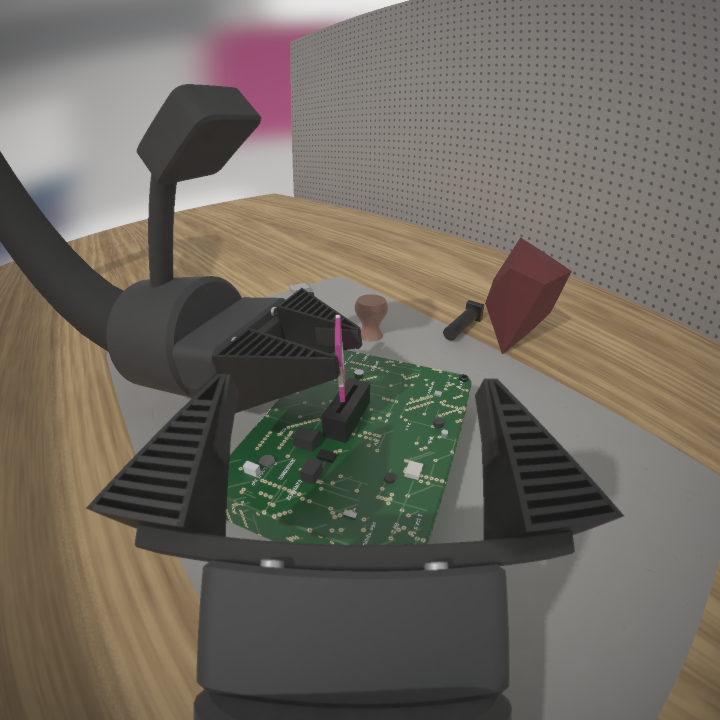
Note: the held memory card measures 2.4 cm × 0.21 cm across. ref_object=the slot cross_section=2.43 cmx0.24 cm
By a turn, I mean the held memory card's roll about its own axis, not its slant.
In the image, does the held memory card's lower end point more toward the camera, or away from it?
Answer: away
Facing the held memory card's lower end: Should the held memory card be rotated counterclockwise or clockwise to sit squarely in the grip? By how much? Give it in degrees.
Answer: 23.3 degrees counterclockwise
